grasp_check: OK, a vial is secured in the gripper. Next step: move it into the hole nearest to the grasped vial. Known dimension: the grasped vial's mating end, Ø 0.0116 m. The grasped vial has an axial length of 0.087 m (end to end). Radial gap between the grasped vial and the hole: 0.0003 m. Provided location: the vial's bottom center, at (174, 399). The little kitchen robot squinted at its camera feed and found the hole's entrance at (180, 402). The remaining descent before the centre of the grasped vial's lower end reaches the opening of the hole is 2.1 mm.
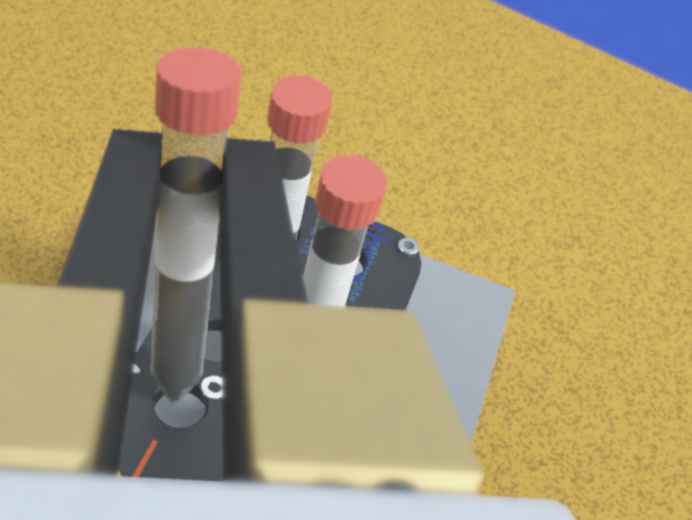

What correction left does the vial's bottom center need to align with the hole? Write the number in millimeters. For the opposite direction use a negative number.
-1
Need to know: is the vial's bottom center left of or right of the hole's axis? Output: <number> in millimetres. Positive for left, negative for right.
1
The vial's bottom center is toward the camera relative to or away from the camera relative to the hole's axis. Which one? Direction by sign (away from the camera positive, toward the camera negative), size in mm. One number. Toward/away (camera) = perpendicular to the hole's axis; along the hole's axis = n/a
0
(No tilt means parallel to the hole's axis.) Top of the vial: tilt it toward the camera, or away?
Toward
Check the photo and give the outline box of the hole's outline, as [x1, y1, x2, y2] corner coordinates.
[154, 380, 206, 426]
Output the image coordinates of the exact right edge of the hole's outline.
(206, 404)
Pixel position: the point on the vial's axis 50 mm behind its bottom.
(186, 234)
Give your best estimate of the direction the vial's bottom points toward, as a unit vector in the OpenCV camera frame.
[-0.10, 0.77, 0.63]
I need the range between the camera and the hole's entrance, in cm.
21.8 cm
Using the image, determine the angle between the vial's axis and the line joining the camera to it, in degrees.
39 deg
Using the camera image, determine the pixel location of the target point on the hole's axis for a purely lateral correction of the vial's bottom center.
(180, 398)
